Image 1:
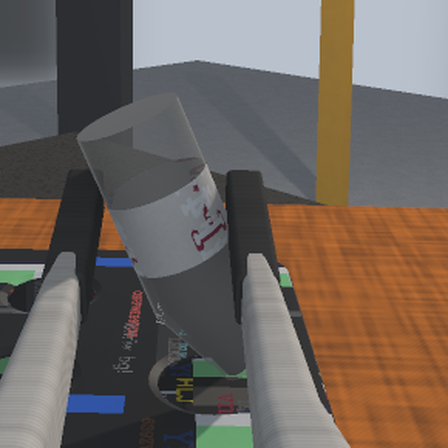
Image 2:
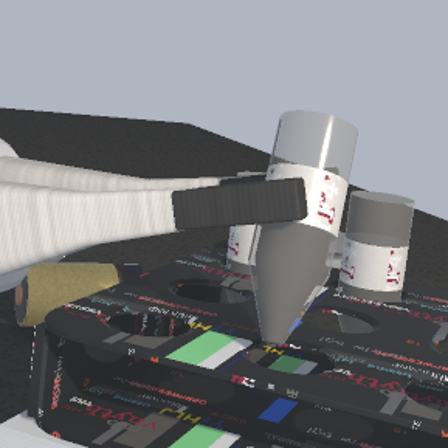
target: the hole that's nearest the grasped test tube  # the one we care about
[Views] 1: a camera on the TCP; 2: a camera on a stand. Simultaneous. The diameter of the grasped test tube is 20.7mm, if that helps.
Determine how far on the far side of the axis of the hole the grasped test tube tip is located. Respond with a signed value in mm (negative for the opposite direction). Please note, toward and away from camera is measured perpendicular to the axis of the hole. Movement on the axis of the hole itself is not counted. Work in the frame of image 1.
-3.5

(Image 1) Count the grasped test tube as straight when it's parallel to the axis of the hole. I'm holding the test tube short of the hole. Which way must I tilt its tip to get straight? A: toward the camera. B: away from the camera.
A

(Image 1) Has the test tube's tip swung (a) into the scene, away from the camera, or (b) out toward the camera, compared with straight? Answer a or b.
a
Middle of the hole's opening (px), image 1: (211, 378)
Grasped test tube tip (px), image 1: (237, 371)
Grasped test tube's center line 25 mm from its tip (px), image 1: (190, 262)
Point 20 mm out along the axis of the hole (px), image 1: (212, 286)
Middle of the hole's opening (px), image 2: (291, 355)
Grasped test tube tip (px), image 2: (272, 342)
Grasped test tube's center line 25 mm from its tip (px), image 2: (293, 243)
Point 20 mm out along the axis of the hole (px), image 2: (302, 277)
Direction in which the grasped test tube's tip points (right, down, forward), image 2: [-0.22, 0.94, -0.25]
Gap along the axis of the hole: 3.8 mm
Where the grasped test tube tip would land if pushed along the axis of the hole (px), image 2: (270, 357)
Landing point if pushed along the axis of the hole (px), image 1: (237, 389)
